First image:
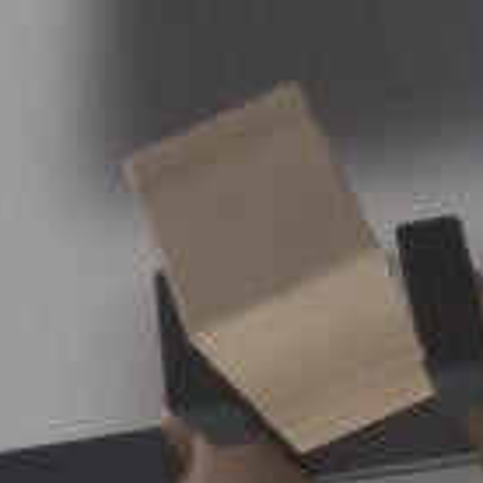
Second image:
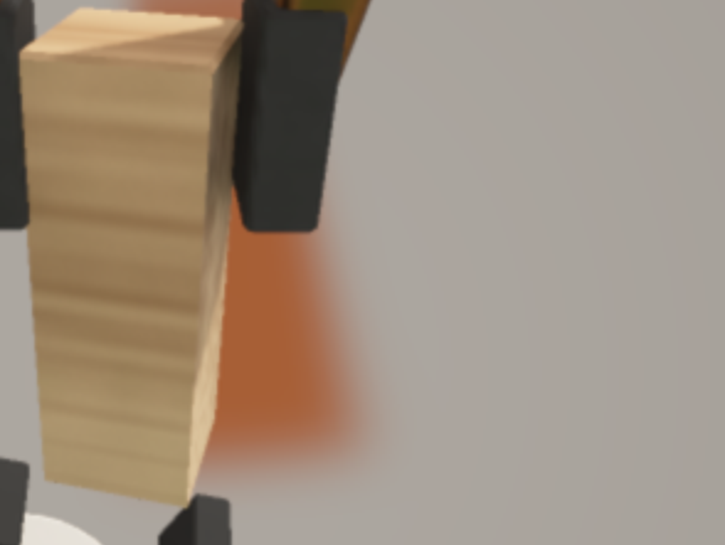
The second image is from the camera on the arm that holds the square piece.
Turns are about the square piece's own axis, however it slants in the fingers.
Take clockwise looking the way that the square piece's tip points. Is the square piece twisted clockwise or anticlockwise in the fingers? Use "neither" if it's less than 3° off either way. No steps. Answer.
Clockwise
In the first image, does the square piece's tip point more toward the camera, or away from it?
Toward
